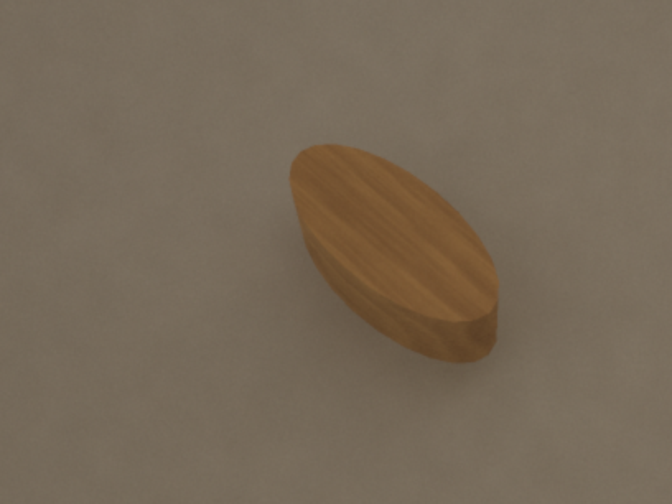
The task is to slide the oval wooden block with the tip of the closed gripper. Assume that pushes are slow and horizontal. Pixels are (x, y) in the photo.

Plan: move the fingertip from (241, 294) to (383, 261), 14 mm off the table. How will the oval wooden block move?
It slides along with almost no turn.
